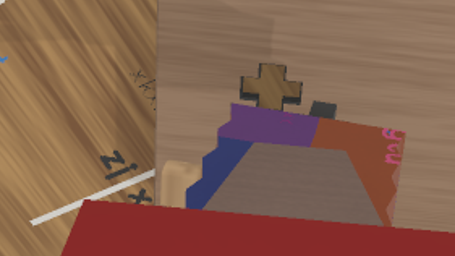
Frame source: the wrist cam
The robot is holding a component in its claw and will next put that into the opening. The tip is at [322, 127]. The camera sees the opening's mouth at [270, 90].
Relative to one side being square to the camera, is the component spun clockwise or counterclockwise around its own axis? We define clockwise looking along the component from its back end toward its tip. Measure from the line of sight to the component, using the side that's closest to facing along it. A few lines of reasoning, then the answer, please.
Across its tip, its midline runs from [294, 122] to [351, 132]
Square to the camera, that would run from [295, 118] to [350, 136]
So it's rolled about 10° counterclockwise
Answer: Counterclockwise
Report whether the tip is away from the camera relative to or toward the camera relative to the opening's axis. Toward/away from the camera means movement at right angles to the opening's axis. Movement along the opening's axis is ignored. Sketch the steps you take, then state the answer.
Tip at [322, 127], opening at [270, 90]
Gap along the axis ≈ 12.9 mm
Pushed straight in, it lands at [325, 89]
Its miss has a component of 6.9 px toward the camera
Scale that way ≈ 4.44 px/mm
Offset = 6.9 / 4.44 = 1.6 mm
Answer: Toward
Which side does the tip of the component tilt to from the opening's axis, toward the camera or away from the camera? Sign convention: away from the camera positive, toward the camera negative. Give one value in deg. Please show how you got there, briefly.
If it were straight, the component would be seen about 34° from end-on
It's seen about 31° from end-on
Its back end leans 34 - 31 = 3° toward the camera, so its tip points away from the camera
Answer: 3
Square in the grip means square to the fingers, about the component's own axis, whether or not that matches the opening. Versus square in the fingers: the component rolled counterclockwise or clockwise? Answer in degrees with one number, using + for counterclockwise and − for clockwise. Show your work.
Across its tip, its midline runs from [294, 122] to [351, 132]
Square in the fingers, that would run from [294, 122] to [351, 132]
So it's rolled about 0°
Answer: 0
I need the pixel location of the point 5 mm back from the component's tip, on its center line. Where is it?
[318, 141]
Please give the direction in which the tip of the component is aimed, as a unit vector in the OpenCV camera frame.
[0.15, -0.37, 0.92]
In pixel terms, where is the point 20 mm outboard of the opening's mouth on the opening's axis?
[261, 151]
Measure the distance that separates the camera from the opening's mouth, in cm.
18.3 cm
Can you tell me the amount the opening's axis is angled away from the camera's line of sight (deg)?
32
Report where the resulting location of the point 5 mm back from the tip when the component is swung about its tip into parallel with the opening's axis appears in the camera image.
[321, 143]
